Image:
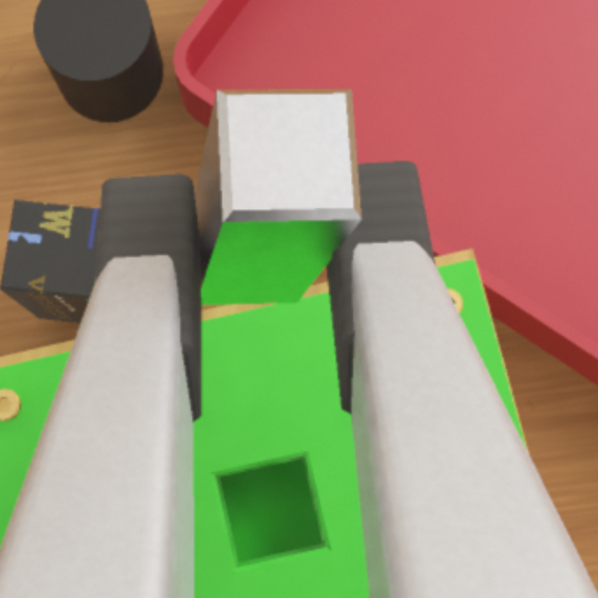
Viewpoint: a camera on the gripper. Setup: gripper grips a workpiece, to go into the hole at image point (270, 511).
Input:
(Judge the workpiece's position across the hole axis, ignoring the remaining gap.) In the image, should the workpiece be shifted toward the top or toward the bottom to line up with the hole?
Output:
Toward the bottom
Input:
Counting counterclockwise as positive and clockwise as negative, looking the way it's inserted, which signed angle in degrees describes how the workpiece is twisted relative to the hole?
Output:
-9.9°
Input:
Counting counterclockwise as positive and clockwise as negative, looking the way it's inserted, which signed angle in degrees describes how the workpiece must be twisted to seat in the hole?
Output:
9.9°
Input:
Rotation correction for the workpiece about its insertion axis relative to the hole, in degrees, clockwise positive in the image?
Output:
-9.9
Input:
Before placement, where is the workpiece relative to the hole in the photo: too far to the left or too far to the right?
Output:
It's too far to the left.
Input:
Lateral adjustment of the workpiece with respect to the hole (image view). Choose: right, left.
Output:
Right
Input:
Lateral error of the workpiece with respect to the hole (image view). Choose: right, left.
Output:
Left
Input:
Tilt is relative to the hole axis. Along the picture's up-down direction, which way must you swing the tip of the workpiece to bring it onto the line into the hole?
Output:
Upward
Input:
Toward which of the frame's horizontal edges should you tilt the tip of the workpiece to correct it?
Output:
Toward the top edge
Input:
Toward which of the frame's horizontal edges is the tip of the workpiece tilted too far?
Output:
Toward the bottom edge
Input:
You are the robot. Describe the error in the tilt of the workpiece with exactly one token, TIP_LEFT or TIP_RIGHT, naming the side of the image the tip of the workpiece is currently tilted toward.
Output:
TIP_LEFT
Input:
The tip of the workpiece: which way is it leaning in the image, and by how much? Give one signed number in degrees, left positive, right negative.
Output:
8.0°
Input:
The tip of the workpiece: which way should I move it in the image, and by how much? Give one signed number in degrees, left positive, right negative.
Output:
-8.0°
